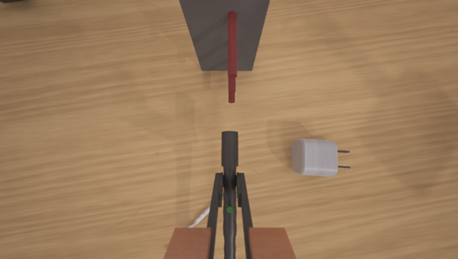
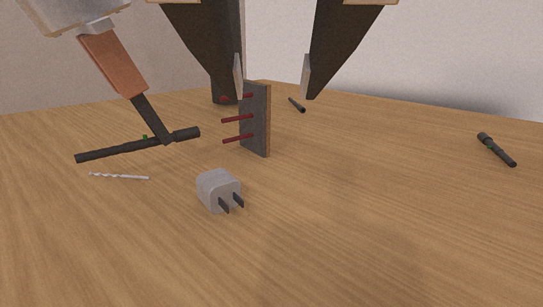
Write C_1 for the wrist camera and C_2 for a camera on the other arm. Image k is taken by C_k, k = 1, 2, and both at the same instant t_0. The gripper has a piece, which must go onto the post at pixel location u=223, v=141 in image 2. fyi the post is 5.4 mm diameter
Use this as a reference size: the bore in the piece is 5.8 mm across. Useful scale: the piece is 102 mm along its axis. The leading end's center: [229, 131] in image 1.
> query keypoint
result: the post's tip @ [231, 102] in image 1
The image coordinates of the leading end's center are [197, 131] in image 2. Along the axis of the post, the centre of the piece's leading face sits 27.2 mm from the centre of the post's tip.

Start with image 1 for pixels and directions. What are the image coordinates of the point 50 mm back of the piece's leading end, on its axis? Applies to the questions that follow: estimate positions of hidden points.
[229, 206]
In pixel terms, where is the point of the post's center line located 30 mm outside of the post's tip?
[231, 138]
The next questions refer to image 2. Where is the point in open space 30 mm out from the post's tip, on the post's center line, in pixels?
[197, 148]
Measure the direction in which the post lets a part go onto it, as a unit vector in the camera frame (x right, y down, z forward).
[0.77, -0.26, 0.59]
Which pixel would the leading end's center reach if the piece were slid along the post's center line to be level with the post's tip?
[221, 126]
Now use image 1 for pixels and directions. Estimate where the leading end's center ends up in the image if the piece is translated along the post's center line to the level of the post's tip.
[229, 94]
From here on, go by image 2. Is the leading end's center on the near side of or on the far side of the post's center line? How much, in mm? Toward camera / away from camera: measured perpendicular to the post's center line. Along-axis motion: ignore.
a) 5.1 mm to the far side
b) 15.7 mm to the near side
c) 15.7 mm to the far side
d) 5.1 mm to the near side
d
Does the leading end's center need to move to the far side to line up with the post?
yes
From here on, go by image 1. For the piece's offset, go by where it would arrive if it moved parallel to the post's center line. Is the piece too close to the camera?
Yes.
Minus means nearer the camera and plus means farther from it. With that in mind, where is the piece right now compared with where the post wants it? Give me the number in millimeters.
-17.0 mm
